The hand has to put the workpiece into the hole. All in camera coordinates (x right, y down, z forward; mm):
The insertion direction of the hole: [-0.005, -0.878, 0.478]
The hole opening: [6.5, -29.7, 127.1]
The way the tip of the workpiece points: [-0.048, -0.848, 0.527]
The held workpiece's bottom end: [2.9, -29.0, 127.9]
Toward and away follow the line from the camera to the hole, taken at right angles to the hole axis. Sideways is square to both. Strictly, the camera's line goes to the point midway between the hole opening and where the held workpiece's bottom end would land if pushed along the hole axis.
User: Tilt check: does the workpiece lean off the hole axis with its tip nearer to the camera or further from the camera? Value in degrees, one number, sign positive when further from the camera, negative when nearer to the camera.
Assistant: 3
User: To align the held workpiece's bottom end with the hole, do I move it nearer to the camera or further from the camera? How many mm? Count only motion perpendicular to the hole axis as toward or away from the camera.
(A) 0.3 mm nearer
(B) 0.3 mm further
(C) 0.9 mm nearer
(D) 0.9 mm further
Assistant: C
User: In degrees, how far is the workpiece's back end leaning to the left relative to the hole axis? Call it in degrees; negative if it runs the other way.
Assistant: -3
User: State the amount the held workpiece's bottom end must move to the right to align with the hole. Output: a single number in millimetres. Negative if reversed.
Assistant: 3.6
